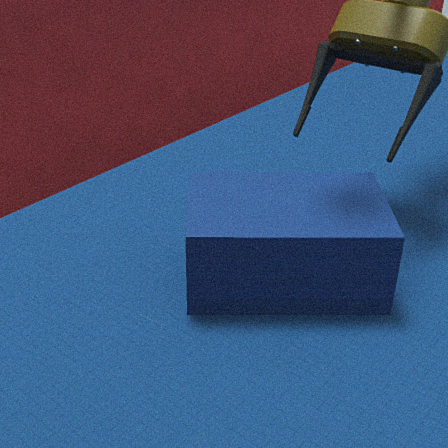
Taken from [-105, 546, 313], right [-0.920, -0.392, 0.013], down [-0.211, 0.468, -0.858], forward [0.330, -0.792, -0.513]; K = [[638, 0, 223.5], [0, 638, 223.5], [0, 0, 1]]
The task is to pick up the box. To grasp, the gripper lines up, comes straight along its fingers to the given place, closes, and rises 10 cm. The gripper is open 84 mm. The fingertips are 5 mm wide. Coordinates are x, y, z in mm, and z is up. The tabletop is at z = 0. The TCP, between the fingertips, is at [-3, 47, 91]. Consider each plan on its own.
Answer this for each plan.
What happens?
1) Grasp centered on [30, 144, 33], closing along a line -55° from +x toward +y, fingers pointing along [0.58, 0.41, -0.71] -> A finger hits the box on the way in.
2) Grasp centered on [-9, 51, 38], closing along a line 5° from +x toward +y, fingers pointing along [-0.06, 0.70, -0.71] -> It slips out as the fingers close.
